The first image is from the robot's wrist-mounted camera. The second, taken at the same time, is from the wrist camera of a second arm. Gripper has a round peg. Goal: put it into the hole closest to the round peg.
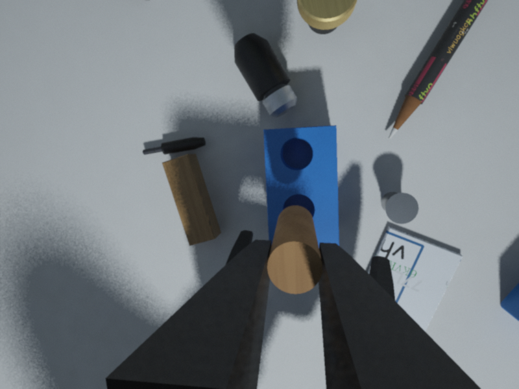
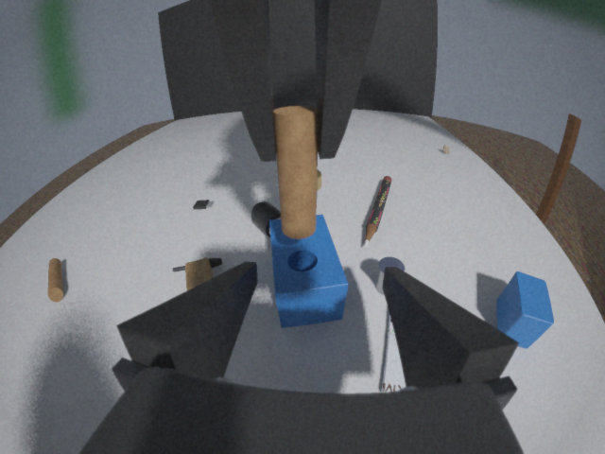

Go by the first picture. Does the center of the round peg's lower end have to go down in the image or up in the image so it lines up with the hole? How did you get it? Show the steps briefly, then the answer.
Tip at (295, 223), hole at (298, 209)
Gap along the axis ≈ 24.4 mm
Pushed straight in, it lands at (296, 213)
Its miss has a component of 3.6 px down in the image
Scale that way ≈ 1.85 px/mm
Offset = 3.6 / 1.85 = 1.9 mm
Answer: up
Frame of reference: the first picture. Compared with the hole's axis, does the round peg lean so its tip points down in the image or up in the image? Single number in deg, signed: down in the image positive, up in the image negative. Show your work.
Tip at (295, 223)
50 mm back along its center line: (294, 260)
If it were straight, that would be at (291, 255)
The difference has a component of 4.8 px down in the image
At about 3.02 px/mm, that's 4.8 / 3.02 = 1.6 mm
Its tail end leans asin(1.6 / 50) = 2° that way, so its tip points up in the image
Answer: -2
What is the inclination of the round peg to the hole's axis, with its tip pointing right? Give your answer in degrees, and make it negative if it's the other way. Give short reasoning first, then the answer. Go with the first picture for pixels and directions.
Tip at (295, 223)
50 mm back along its center line: (294, 260)
If it were straight, that would be at (291, 255)
The difference has a component of 3.8 px right
At about 3.14 px/mm, that's 3.8 / 3.14 = 1.2 mm
Its tail end leans asin(1.2 / 50) = 1° that way, so its tip points left
Answer: -1
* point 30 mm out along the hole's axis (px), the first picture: (297, 221)
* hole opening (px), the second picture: (302, 260)
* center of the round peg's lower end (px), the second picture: (298, 227)
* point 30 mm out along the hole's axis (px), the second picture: (300, 216)
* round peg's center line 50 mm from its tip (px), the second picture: (296, 126)
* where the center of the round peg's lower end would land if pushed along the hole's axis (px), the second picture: (300, 263)
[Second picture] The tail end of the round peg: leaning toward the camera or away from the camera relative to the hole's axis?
toward
